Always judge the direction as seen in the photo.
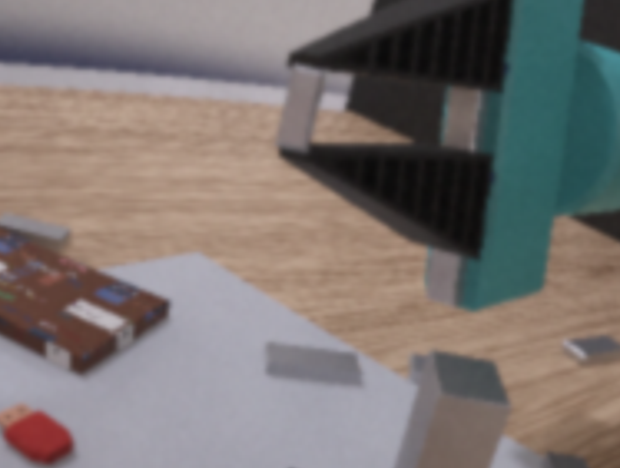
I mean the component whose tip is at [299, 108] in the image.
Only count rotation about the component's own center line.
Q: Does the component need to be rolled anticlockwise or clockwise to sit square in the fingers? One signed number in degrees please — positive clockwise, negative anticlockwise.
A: -8
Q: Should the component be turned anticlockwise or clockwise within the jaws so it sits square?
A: anticlockwise
